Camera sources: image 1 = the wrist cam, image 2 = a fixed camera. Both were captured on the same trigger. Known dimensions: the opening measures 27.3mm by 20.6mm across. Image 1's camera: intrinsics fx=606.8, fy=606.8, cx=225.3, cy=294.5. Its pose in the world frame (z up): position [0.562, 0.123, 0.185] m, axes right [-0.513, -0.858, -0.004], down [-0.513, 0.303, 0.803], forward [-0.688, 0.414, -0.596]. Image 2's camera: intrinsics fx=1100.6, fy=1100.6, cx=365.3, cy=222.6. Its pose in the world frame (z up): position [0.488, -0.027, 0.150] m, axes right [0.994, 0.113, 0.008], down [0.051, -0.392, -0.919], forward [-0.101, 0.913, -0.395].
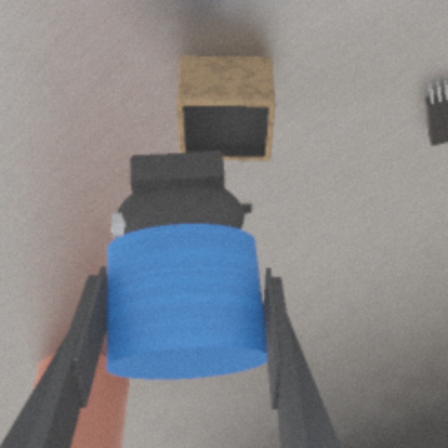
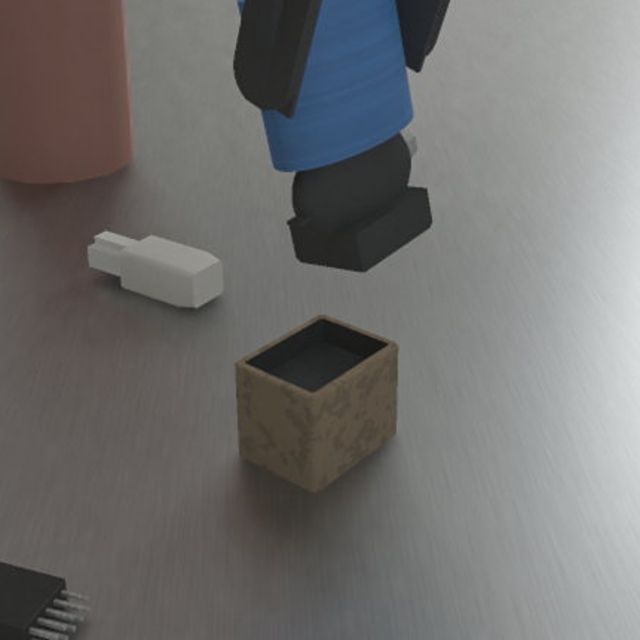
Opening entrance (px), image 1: (225, 132)
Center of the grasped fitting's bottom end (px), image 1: (177, 173)
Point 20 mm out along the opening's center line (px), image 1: (225, 174)
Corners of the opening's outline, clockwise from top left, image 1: (182, 105), (269, 106), (265, 157), (185, 156)
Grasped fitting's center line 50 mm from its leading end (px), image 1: (186, 325)
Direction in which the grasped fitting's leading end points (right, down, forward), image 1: [-0.08, -0.89, 0.45]
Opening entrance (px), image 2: (318, 353)
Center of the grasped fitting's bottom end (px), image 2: (366, 244)
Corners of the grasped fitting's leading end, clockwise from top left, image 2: (299, 262), (367, 219), (431, 227), (364, 273)
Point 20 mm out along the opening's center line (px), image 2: (317, 273)
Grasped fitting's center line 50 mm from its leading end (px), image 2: (325, 29)
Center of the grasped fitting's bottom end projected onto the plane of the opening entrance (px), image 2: (365, 332)
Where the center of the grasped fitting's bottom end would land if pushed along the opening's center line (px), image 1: (181, 125)
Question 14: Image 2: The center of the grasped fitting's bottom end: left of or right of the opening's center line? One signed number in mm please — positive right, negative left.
11.0
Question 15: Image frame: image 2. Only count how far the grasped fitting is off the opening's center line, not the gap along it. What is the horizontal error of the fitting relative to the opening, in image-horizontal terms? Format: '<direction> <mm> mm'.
right 11.0 mm
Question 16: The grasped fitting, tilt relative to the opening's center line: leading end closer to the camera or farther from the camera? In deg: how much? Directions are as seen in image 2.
Closer, 2°
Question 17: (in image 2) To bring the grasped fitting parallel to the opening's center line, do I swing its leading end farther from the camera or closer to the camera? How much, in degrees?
Farther, 2°
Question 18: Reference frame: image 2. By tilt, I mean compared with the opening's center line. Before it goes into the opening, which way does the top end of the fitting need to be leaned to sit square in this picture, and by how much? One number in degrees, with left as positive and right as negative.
-10°
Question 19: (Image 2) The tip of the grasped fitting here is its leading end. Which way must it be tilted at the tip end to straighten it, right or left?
left
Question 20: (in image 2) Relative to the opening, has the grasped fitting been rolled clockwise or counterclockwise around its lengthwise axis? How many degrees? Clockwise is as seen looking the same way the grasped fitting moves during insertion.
0°
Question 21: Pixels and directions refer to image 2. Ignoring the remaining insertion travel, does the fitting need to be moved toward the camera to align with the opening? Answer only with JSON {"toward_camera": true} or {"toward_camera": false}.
{"toward_camera": true}
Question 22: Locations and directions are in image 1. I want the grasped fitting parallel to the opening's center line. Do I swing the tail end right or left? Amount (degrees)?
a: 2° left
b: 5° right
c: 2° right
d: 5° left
d
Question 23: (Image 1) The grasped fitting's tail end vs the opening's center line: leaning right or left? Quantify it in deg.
Right, 5°
